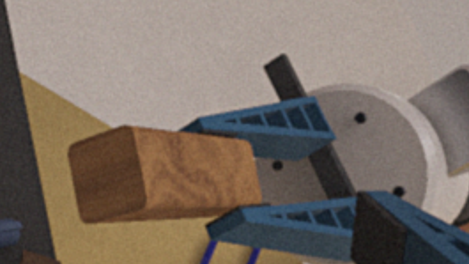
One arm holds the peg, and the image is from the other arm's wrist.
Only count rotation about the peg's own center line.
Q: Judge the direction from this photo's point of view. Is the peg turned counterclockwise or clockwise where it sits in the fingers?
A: clockwise
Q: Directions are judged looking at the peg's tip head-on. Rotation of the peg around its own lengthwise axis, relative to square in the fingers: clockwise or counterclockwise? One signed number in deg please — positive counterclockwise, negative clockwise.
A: -14
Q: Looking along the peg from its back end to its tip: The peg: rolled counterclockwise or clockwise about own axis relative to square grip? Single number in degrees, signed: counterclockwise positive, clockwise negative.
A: 14
